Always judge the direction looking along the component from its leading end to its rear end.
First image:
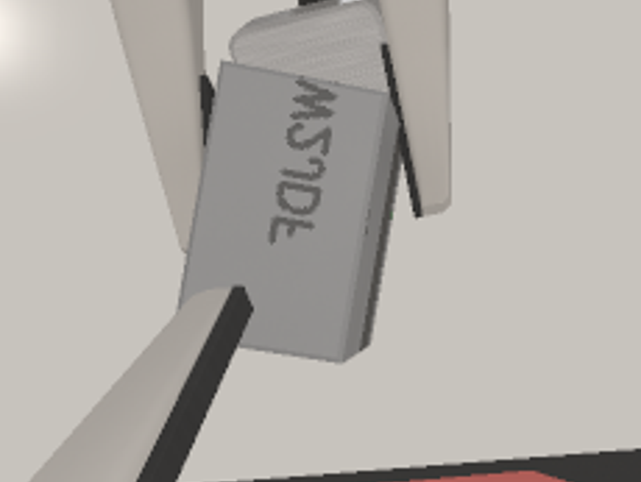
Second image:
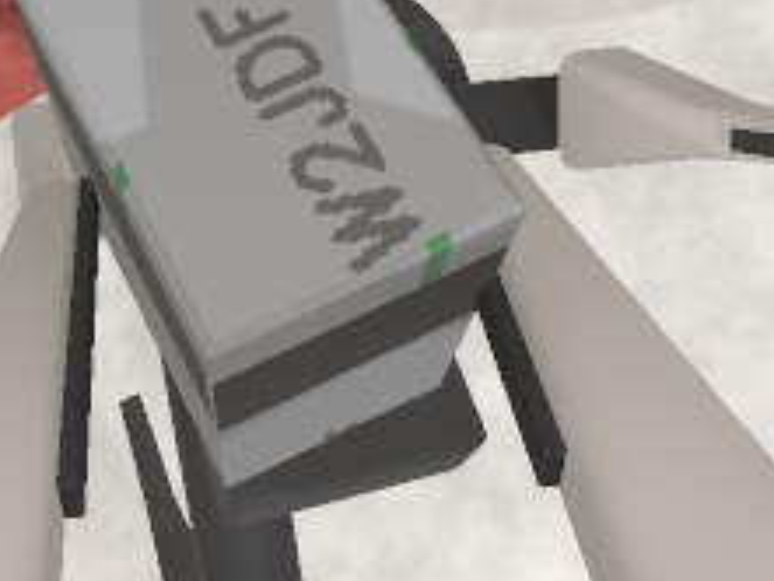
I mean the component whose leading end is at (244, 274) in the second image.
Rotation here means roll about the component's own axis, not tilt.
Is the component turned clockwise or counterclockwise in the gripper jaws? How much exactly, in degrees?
Clockwise, 22°
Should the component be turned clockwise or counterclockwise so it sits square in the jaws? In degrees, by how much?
Counterclockwise, 22°
